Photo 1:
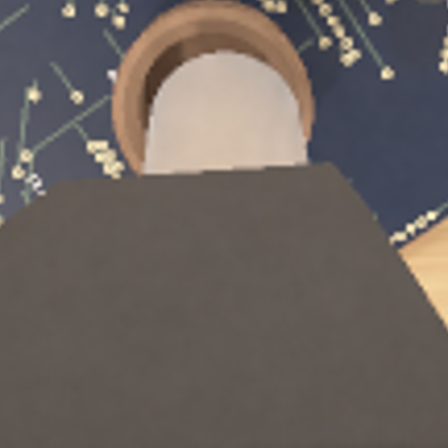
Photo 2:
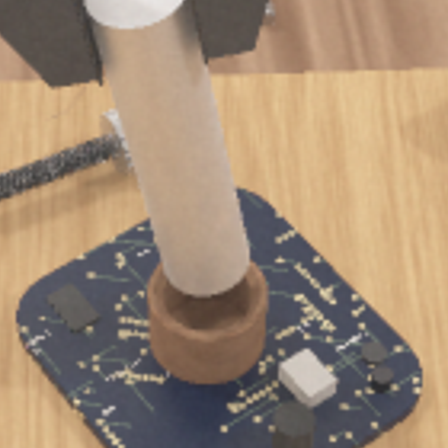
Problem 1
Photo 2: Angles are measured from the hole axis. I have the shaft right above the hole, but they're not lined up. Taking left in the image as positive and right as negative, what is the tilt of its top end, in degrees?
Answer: 10°
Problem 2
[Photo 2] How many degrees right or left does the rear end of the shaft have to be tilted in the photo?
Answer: 10° right.
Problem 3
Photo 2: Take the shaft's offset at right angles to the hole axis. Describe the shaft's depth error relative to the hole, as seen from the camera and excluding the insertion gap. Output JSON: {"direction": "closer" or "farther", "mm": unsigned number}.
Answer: {"direction": "closer", "mm": 1.5}
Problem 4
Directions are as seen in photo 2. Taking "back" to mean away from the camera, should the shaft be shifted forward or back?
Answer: back
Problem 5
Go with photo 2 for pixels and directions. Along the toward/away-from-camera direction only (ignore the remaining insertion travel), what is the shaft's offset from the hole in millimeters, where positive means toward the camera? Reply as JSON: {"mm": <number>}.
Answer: {"mm": 1.5}
